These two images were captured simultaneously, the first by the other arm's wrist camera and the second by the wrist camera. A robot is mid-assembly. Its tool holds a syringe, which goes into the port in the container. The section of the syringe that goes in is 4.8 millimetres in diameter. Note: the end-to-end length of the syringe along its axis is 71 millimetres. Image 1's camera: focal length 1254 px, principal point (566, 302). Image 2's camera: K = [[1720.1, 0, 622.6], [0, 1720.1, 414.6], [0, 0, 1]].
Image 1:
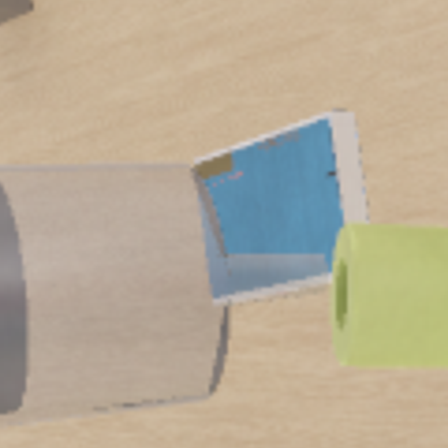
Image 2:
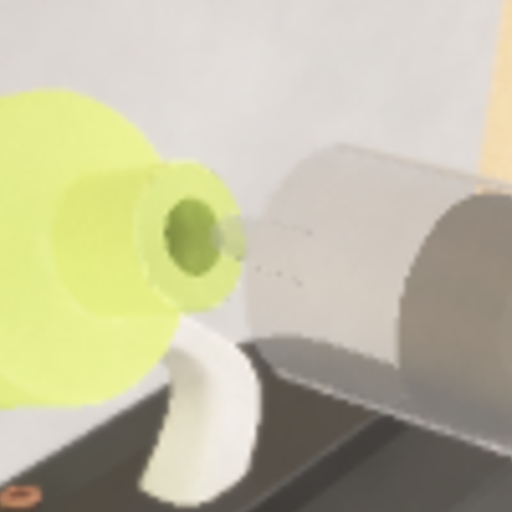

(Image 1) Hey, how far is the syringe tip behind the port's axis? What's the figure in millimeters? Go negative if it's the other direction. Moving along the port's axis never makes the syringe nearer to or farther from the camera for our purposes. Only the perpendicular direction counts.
-0.6
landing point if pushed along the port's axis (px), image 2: (210, 236)
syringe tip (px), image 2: (227, 234)
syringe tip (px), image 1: (320, 273)
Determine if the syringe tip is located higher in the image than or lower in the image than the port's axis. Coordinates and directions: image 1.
higher
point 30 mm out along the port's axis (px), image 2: (461, 210)
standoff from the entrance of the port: 2.2 mm
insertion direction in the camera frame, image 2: [-0.85, 0.02, 0.52]
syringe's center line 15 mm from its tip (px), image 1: (161, 284)
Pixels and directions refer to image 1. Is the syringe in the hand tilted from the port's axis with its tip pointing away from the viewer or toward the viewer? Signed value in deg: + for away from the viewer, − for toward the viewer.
15
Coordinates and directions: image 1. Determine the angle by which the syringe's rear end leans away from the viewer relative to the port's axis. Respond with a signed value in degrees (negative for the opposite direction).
-15
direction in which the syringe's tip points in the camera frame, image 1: [0.82, -0.08, 0.57]
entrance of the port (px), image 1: (341, 294)
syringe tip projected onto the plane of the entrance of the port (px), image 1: (343, 274)
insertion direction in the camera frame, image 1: [0.94, 0.03, 0.33]
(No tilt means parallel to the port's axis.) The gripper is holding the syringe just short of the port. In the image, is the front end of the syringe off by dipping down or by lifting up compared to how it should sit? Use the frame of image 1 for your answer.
up
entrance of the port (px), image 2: (194, 236)
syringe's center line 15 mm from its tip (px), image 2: (352, 271)
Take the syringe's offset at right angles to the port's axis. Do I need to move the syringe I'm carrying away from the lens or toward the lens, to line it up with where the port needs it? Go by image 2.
I need to move it toward the lens.
